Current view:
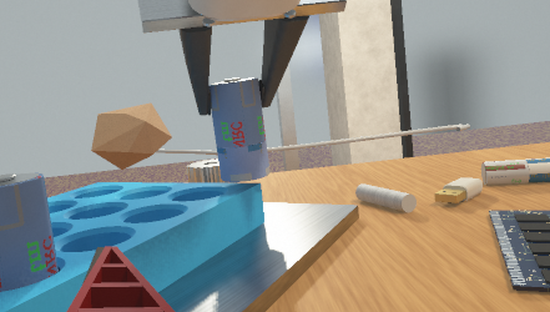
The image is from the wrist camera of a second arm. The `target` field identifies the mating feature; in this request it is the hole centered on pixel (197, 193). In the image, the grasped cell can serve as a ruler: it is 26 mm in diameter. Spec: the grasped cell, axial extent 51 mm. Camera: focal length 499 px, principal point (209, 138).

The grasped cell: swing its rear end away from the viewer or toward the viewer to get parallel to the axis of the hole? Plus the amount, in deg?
Away, 2°
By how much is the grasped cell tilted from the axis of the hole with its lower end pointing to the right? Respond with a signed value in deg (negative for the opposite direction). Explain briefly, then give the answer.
Lower end at (245, 175)
50 mm back along its center line: (232, 81)
If it were straight, that would be at (234, 80)
The difference has a component of 2.3 px to the left
At about 1.95 px/mm, that's 2.3 / 1.95 = 1.2 mm
Its rear end leans asin(1.2 / 50) = 1° that way, so its lower end points to the right
So: 1
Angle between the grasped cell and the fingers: 40°
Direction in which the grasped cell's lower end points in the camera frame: [0.14, 0.98, 0.14]
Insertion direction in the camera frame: [0.12, 0.99, 0.10]
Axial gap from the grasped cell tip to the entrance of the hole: 4.1 mm
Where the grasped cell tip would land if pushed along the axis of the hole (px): (246, 183)
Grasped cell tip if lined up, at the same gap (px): (196, 185)
